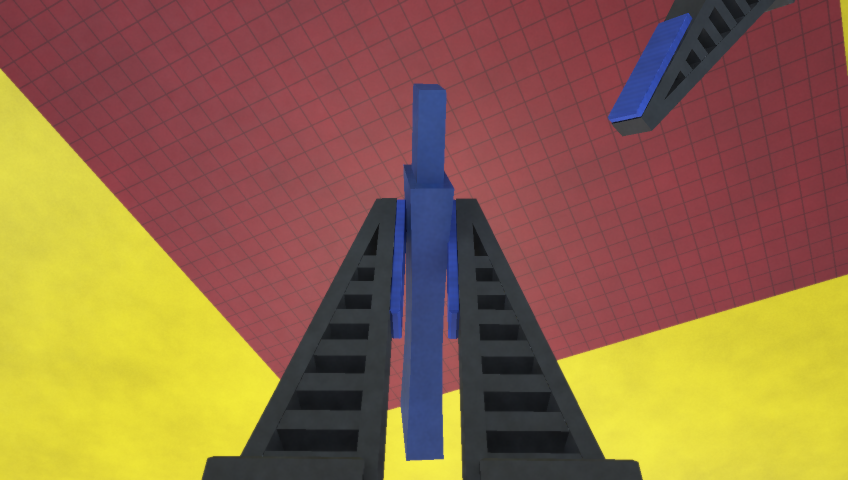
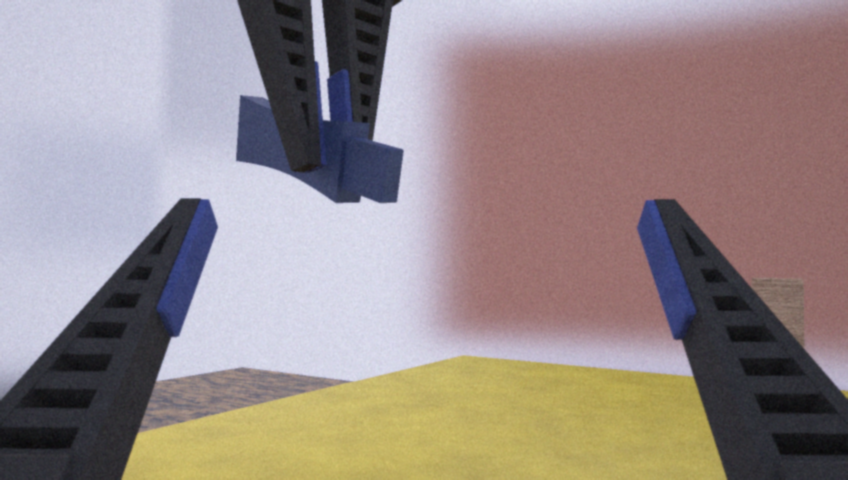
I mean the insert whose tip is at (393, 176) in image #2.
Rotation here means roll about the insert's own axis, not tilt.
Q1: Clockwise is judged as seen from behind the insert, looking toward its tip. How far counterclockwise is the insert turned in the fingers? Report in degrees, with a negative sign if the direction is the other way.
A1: -6

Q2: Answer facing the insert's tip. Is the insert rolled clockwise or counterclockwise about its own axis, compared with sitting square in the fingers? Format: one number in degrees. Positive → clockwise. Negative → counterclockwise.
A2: -6
